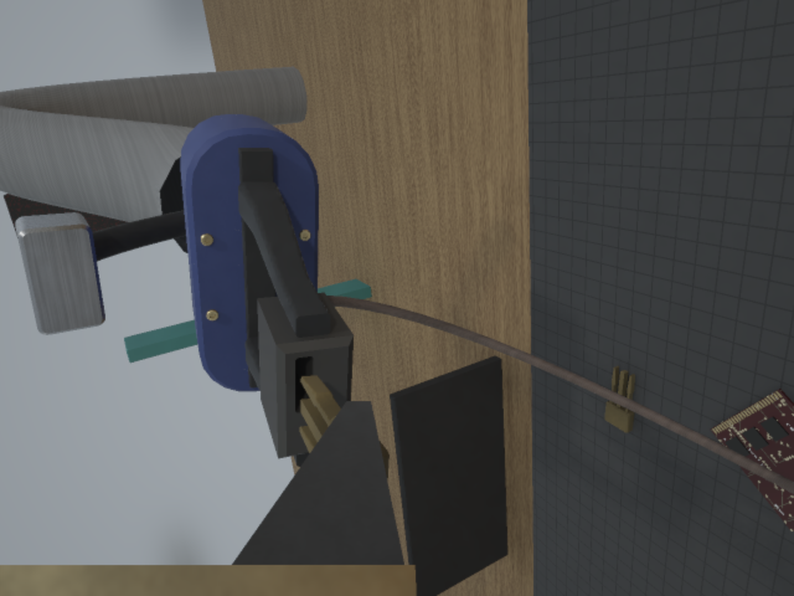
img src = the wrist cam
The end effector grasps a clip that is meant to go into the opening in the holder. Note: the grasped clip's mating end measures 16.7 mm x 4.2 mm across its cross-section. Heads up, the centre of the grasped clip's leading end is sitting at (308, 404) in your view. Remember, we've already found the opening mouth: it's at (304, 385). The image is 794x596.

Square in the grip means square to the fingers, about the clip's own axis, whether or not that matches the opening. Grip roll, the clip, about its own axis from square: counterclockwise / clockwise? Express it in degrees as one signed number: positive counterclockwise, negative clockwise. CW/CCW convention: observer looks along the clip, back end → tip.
-4
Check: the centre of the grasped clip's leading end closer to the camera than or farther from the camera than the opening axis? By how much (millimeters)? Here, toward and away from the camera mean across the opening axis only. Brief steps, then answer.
Tip at (308, 404), opening at (304, 385)
Gap along the axis ≈ 10.5 mm
Pushed straight in, it lands at (299, 382)
Its miss has a component of 4.6 px closer to the camera
Scale that way ≈ 3.06 px/mm
Offset = 4.6 / 3.06 = 1.5 mm
=> Closer, 1.5 mm
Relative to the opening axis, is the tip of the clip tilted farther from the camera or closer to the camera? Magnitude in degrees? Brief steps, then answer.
If it were straight, the clip would be seen about 37° from end-on
It's seen about 27° from end-on
Its back end leans 37 - 27 = 10° closer to the camera, so its tip points farther from the camera
=> Farther, 10°
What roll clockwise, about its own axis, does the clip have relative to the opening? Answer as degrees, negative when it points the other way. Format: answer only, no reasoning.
+4
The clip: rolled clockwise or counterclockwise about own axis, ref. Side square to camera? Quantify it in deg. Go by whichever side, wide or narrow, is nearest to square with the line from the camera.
Clockwise, 29°
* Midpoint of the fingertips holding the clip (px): (360, 475)
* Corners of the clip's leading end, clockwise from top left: (301, 376), (317, 375), (315, 430), (299, 432)
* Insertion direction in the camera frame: [-0.38, -0.39, 0.84]
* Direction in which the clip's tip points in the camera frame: [-0.38, -0.21, 0.90]
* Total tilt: 11°
